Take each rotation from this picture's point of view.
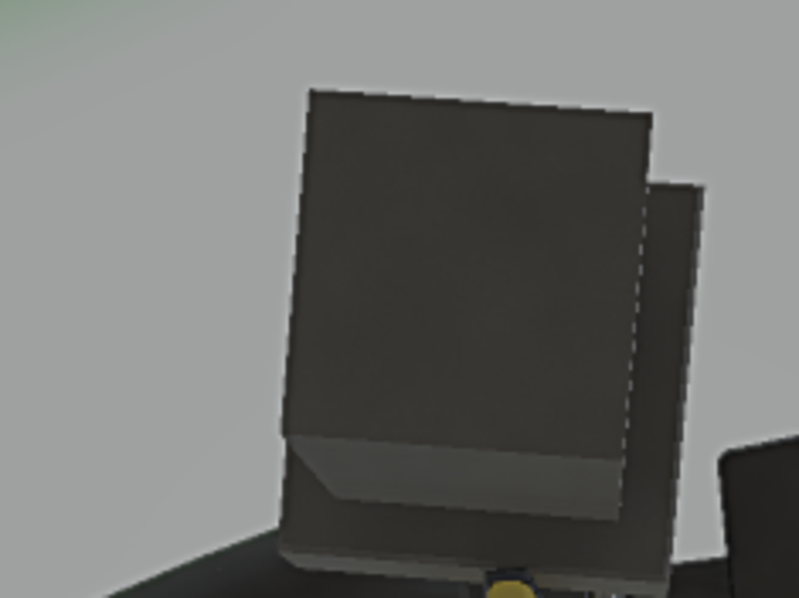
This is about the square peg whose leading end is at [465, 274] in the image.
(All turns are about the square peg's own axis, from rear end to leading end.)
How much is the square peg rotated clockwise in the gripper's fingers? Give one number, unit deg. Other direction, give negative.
9
